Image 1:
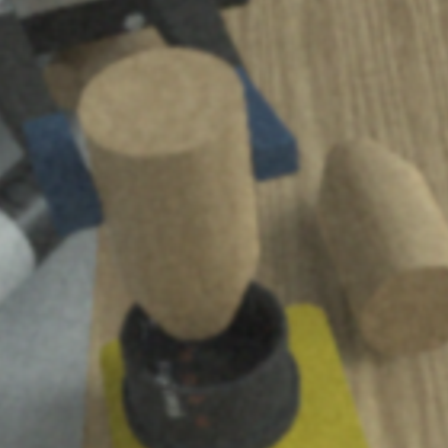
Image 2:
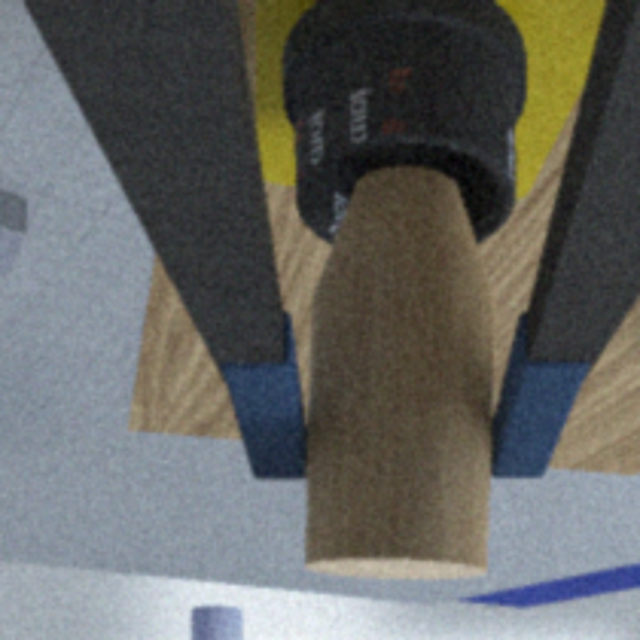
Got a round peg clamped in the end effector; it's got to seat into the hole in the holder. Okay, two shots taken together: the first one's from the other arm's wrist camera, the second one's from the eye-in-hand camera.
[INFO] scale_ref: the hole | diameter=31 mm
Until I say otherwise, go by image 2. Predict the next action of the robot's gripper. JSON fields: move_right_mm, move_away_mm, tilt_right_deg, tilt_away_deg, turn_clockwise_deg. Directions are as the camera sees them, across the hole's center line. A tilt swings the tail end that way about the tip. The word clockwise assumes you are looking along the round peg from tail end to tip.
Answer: {"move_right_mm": -0.2, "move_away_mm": 5.4, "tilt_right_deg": 2, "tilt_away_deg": -4, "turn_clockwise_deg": 0}

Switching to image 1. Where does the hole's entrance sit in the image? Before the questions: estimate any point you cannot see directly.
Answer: (203, 328)

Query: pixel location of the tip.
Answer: (195, 309)

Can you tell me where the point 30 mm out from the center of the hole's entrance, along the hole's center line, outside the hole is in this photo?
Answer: (190, 225)

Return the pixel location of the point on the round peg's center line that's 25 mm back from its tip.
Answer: (182, 232)

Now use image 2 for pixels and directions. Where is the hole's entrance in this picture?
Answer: (405, 207)

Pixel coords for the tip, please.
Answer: (406, 193)

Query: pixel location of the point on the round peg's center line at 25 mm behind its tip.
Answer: (402, 349)

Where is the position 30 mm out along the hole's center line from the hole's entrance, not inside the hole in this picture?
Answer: (408, 382)

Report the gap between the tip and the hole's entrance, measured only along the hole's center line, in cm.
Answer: 0.1

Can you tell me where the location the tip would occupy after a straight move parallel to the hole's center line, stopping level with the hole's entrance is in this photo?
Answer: (406, 188)

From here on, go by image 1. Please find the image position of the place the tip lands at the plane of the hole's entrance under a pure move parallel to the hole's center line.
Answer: (195, 312)
